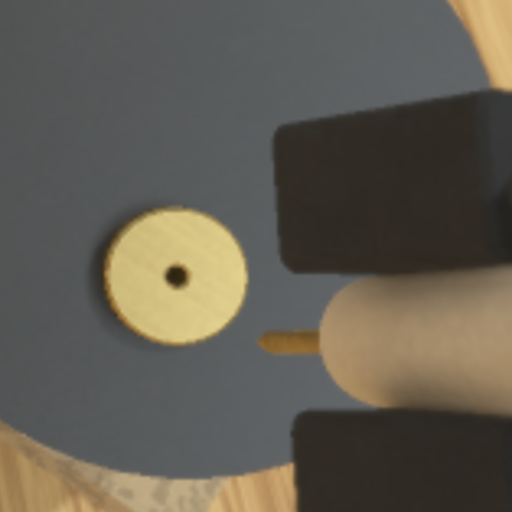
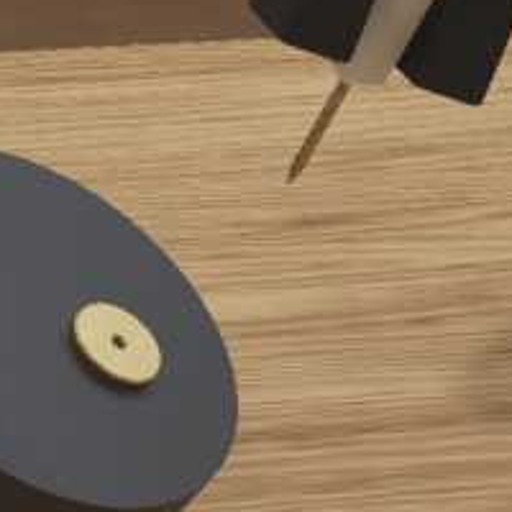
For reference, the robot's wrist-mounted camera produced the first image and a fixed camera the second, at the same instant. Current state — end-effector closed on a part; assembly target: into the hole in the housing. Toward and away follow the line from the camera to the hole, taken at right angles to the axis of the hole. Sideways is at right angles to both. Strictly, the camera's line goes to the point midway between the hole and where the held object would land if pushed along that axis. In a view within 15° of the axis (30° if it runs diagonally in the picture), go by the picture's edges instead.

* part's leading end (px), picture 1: (257, 341)
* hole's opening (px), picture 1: (177, 276)
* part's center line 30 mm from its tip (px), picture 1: (448, 341)
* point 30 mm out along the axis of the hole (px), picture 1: (258, 300)
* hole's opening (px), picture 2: (119, 341)
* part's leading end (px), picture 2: (287, 184)
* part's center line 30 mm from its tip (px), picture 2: (384, 13)
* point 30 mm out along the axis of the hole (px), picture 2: (227, 212)
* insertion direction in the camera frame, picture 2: [-0.54, 0.57, 0.62]
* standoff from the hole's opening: 41.3 mm
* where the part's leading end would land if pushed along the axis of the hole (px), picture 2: (135, 363)
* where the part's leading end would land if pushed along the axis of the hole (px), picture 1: (146, 299)
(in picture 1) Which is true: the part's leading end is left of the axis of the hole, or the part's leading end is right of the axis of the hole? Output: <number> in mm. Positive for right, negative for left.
-3.3
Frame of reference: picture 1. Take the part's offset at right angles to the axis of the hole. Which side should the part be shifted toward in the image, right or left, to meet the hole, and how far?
Right, 3.3 mm
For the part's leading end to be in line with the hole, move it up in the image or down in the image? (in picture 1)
up
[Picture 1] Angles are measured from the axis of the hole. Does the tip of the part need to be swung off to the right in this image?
Yes.
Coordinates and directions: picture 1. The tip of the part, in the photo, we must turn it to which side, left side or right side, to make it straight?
right
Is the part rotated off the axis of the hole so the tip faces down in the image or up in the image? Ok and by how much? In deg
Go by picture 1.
down, 6°
